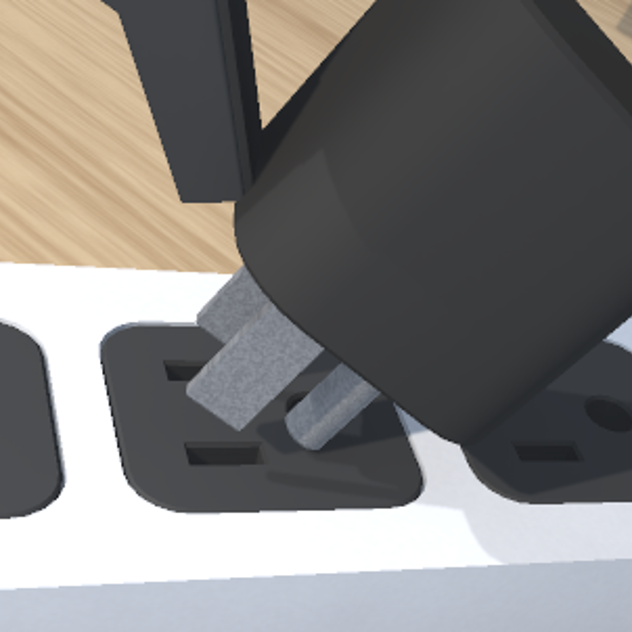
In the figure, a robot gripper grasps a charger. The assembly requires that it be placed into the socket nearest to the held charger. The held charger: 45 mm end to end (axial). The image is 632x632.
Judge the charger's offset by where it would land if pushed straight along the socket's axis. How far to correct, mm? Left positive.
-0.9 mm

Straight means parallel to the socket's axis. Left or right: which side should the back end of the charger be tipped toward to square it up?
Left

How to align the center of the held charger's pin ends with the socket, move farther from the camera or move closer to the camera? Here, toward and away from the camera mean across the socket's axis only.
Farther

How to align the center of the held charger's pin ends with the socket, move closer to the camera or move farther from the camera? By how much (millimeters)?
Farther, 3.7 mm

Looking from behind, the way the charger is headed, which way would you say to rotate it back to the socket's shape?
Counterclockwise.

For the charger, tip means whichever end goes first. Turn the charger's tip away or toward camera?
away

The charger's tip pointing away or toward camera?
toward

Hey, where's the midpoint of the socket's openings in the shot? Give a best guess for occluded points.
(263, 411)

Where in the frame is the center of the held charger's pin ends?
(255, 402)

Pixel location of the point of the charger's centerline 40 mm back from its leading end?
(557, 108)

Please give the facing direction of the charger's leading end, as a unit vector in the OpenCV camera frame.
[-0.70, 0.54, 0.47]

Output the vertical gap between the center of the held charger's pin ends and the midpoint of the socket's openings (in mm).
4.0 mm

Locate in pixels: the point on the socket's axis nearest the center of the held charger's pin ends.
(269, 381)

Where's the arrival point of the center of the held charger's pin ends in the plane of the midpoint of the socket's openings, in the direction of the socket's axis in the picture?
(249, 431)
